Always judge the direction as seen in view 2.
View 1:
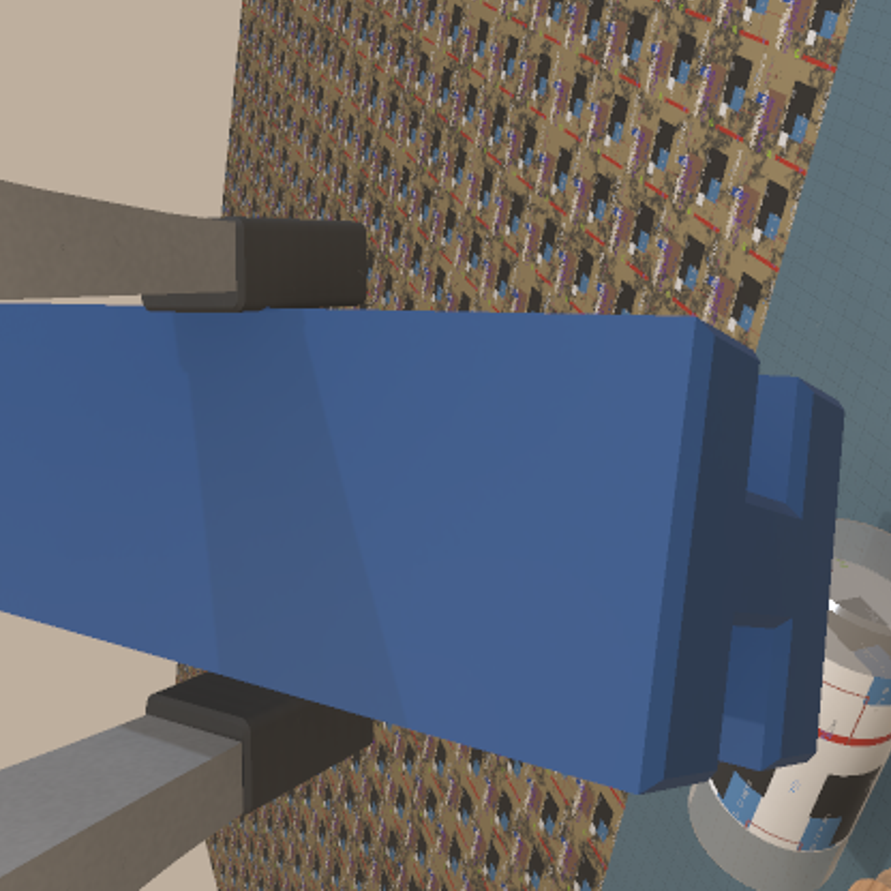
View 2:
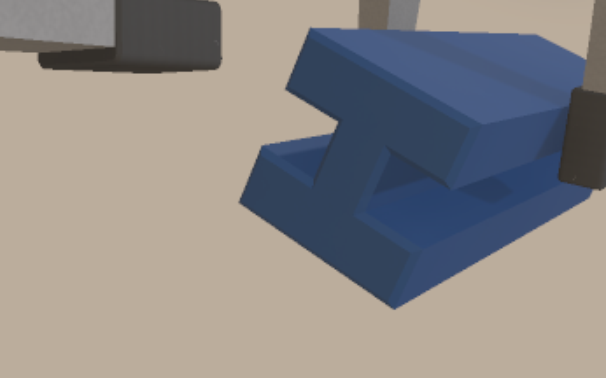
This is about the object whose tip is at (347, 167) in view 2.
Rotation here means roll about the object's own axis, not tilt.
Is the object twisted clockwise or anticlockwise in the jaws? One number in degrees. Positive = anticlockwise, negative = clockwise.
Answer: -17
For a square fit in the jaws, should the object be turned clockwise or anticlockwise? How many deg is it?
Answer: Anticlockwise, 17 deg
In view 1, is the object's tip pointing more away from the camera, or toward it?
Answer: Toward
